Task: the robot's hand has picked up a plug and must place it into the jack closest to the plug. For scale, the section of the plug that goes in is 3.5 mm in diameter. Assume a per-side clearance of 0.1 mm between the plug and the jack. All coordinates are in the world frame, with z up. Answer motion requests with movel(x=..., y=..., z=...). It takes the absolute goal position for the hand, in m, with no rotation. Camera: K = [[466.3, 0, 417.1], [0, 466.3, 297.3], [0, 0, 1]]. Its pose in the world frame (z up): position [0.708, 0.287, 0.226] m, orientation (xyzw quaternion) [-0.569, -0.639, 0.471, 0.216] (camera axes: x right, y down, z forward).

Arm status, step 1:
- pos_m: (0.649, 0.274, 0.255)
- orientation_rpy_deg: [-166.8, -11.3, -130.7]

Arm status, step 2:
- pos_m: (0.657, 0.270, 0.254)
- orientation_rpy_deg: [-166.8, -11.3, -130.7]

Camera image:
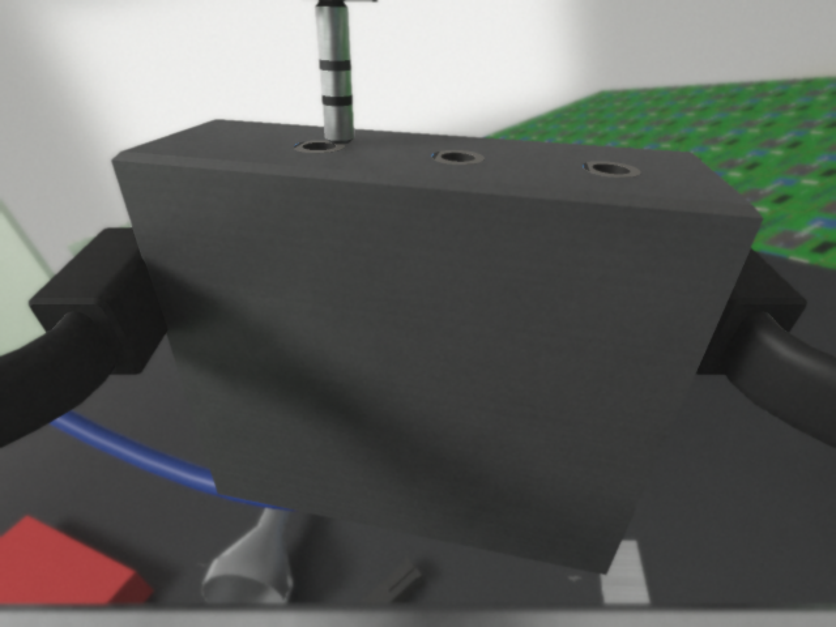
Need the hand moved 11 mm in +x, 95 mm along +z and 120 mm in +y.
movel(x=0.668, y=0.390, z=0.349)

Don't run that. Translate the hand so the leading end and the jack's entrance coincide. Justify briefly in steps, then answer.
Now at (0.657, 0.270, 0.254)
Move by (0.002, -0.002, 0.000)
x: 0.657 + 0.002 = 0.659
y: 0.270 - 0.002 = 0.268
z: 0.254 + 0.000 = 0.254
Final answer: movel(x=0.659, y=0.268, z=0.254)

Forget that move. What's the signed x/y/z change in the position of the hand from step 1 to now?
(0.008, -0.004, -0.001)
